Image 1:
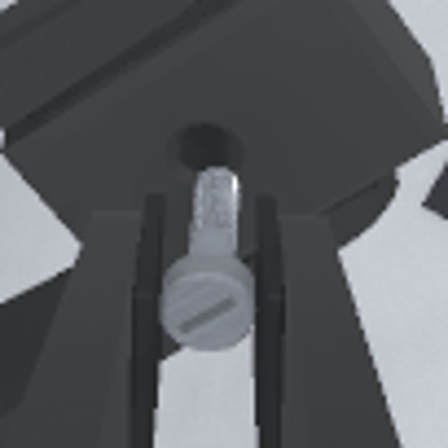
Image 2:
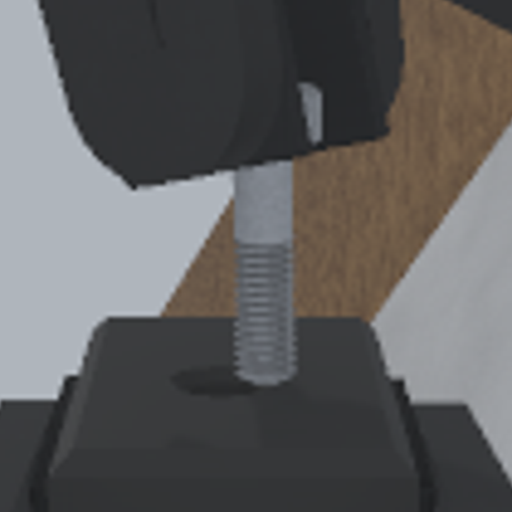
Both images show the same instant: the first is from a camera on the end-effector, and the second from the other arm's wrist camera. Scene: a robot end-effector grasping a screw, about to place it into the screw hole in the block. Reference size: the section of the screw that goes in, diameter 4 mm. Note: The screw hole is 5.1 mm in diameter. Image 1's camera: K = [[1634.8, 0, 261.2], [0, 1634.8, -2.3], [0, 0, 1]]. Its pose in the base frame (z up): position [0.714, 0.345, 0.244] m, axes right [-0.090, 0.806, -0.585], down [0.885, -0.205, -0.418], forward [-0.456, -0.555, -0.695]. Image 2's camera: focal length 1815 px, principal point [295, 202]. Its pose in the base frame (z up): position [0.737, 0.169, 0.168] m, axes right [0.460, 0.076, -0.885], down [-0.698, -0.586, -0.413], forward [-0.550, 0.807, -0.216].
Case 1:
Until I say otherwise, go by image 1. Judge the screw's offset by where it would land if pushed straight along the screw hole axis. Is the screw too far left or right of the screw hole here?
right
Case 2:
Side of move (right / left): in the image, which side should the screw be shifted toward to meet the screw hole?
Left
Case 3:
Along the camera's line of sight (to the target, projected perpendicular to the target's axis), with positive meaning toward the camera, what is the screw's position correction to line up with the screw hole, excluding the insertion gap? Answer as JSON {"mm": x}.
{"mm": 3}
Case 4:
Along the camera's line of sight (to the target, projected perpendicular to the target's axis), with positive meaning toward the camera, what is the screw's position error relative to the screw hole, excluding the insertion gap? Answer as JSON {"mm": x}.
{"mm": -3}
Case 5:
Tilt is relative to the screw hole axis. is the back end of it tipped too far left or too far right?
left
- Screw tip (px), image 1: [217, 185]
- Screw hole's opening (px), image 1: [204, 154]
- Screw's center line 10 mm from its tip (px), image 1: [212, 249]
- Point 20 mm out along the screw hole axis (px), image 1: [200, 289]
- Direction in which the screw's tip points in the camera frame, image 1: [0.02, -0.43, 0.90]
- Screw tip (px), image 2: [266, 374]
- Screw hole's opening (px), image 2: [220, 381]
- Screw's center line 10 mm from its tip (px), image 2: [263, 227]
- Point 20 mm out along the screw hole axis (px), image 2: [221, 80]
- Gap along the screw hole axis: 1 mm
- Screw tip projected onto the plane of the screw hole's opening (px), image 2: [266, 384]
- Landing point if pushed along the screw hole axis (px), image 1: [218, 181]
